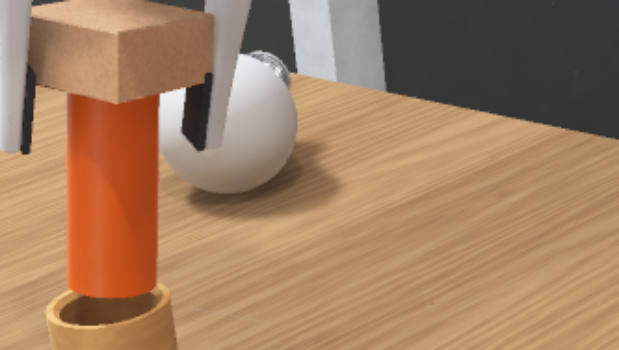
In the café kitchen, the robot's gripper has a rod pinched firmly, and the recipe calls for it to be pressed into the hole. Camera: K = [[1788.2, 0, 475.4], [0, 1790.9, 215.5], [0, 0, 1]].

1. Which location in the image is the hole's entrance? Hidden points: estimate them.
(108,302)

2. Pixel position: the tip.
(112,283)

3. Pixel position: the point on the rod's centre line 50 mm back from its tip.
(113,85)

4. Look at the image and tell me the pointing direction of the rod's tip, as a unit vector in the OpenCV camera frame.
[-0.06, 0.95, 0.29]

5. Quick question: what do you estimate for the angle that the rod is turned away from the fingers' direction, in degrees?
7.6 degrees

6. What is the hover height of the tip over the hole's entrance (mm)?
5.3 mm

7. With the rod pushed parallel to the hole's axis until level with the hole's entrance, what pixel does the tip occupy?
(115,302)

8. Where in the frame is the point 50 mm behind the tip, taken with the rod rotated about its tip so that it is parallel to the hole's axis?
(81,89)

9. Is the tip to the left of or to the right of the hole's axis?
Right

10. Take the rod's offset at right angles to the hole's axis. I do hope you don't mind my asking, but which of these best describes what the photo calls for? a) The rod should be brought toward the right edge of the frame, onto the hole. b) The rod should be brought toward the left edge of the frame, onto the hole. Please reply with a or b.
b

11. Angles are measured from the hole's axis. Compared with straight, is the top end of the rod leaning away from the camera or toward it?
Away

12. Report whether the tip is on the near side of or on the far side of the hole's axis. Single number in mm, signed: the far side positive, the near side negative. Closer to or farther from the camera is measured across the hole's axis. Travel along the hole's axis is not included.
-0.8

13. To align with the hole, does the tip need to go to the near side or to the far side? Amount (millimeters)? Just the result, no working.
Far side, 0.8 mm

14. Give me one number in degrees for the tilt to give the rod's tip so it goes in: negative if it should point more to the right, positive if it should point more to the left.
-8.7°

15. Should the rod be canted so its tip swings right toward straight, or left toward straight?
Right
